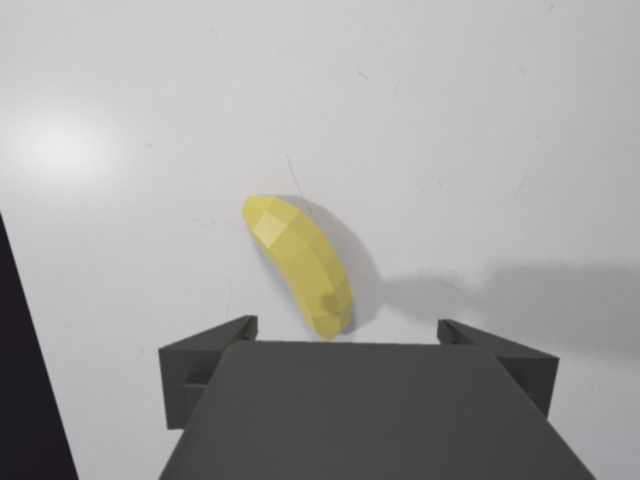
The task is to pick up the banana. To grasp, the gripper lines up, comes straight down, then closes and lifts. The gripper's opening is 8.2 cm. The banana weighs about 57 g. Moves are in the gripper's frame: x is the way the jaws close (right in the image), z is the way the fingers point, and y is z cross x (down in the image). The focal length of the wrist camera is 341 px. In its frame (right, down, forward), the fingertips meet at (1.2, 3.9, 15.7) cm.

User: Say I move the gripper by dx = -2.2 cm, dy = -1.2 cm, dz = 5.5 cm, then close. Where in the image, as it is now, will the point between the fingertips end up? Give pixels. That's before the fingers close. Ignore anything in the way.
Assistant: (307, 262)

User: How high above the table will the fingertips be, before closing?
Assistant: 0.8 cm

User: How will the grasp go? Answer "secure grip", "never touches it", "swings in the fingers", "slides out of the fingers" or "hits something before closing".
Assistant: secure grip

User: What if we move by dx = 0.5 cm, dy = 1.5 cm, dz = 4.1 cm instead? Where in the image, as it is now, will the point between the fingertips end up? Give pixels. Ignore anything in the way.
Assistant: (350, 316)
